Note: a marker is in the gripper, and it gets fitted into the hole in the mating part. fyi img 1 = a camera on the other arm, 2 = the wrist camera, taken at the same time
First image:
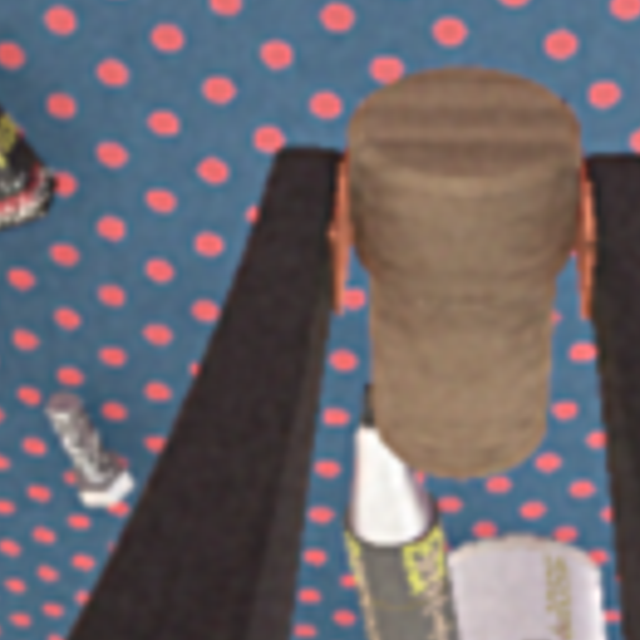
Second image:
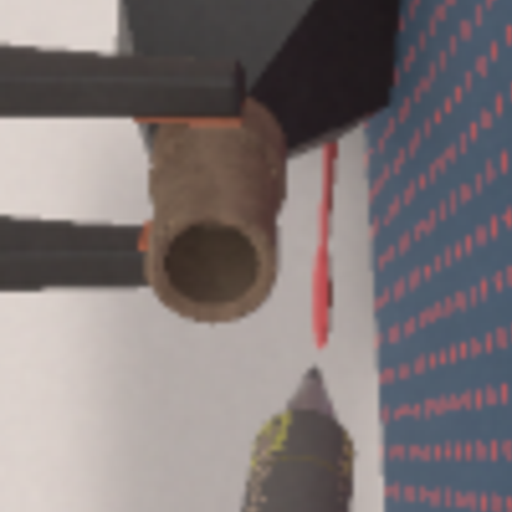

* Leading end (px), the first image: (368, 387)
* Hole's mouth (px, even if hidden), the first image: (460, 420)
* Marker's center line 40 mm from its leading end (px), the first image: (409, 610)
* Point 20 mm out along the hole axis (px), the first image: (458, 538)
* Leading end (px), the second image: (314, 370)
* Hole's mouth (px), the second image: (211, 269)
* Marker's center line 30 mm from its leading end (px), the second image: (299, 490)
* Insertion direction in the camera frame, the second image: [0.01, -0.42, 0.91]
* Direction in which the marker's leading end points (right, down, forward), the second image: [0.09, -0.32, 0.94]
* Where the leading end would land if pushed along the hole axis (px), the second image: (312, 335)
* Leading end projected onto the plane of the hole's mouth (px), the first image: (367, 332)

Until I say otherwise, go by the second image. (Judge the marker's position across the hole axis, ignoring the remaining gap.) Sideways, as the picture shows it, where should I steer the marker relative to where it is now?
Further left

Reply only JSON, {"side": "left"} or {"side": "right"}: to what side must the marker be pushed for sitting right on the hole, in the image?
{"side": "left"}

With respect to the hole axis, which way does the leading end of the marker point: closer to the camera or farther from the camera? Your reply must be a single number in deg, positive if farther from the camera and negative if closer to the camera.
6

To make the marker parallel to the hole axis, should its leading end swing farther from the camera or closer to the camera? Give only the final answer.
Closer

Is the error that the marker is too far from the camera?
Yes

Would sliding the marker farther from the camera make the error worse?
Yes

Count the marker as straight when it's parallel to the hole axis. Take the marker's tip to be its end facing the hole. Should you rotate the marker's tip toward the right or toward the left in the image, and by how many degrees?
Toward the left, 5°
